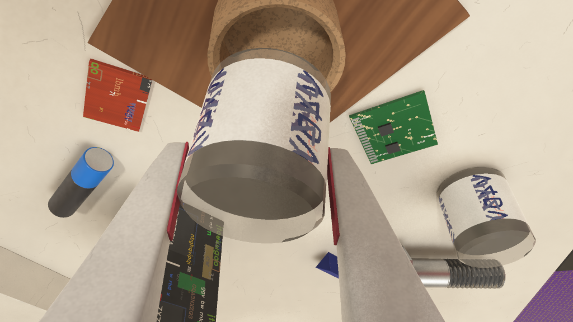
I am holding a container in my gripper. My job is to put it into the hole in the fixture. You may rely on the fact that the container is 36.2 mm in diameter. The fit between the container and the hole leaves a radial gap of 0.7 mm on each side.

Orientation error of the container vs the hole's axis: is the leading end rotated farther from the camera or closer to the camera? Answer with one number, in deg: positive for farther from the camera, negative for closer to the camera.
-5
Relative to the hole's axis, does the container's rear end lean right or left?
left
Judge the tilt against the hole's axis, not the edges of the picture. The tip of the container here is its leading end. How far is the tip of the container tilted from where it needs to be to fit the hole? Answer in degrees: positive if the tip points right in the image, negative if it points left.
+8°
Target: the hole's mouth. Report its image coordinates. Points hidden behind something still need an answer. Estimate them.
(276, 64)
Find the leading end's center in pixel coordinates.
(271, 92)
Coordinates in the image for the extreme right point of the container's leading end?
(324, 96)
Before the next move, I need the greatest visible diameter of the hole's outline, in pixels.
115
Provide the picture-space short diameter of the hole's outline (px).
96
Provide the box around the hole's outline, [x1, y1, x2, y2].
[219, 10, 333, 106]
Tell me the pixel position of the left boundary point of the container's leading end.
(218, 88)
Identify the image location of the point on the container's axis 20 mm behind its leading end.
(261, 143)
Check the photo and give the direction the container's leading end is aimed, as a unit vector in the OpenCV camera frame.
[0.11, -0.80, 0.58]
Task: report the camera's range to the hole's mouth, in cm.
13.6 cm
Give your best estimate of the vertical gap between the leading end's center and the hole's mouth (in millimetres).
15.2
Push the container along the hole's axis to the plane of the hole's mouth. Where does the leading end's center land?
(270, 62)
